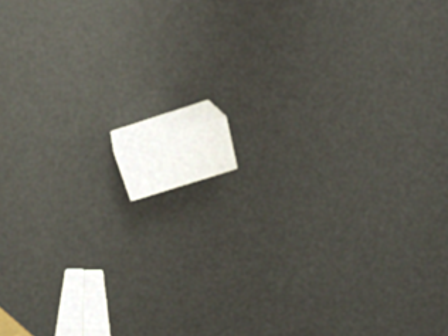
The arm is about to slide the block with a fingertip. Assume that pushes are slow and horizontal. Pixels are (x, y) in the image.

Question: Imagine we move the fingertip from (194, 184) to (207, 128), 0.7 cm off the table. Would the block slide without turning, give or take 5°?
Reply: No
